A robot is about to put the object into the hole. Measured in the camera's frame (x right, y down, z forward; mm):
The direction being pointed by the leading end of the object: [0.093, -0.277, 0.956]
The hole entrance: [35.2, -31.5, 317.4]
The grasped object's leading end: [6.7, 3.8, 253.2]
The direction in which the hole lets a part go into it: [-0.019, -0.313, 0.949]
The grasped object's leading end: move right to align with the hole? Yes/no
yes
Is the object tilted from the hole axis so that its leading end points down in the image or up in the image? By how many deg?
down, 2 degrees
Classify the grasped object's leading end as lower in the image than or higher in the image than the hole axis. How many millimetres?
lower, 13.4 mm
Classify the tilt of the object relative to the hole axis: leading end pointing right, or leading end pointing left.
right
